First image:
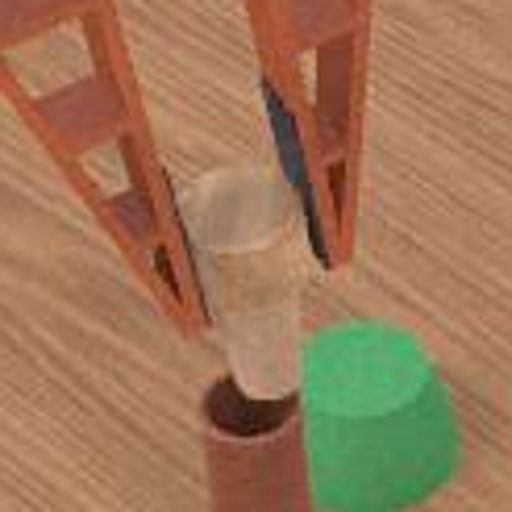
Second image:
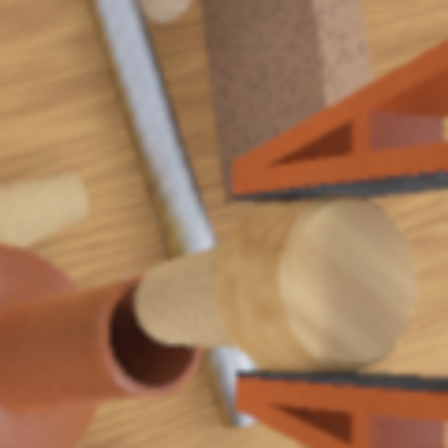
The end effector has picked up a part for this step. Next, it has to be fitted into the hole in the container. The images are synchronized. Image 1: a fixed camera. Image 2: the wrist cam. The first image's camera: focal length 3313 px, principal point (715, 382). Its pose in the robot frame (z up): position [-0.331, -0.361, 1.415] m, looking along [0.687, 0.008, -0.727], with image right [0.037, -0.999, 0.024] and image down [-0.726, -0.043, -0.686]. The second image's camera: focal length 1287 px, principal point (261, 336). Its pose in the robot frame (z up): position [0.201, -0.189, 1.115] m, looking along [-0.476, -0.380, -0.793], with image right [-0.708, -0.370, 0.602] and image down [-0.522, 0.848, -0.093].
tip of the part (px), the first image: (269, 376)
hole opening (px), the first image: (249, 404)
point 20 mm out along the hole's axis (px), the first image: (241, 333)
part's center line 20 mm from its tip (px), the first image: (256, 305)
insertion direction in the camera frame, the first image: [-0.02, 0.69, 0.73]
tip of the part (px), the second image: (170, 303)
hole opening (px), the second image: (153, 335)
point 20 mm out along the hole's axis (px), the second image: (223, 323)
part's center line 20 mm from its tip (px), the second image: (240, 294)
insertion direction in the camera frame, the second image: [-0.60, 0.09, 0.79]
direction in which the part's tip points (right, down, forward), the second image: [-0.59, 0.04, 0.81]
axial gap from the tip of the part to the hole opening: 6 mm
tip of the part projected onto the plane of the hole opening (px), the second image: (152, 306)
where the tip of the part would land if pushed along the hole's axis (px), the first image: (272, 395)
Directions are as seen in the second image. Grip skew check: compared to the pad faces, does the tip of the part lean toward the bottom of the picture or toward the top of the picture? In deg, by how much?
3.5° down
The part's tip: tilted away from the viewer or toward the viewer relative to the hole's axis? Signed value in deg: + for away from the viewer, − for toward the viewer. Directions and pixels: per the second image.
1.7
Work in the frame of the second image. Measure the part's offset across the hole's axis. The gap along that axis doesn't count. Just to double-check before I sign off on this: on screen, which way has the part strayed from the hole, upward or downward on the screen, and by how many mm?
Upward, 5 mm
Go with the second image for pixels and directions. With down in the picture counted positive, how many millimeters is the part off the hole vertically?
-5 mm
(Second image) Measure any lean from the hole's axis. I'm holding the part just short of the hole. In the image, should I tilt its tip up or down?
Down
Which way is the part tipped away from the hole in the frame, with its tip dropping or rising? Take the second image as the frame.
rising
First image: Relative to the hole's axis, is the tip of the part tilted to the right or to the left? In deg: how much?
3.1° right
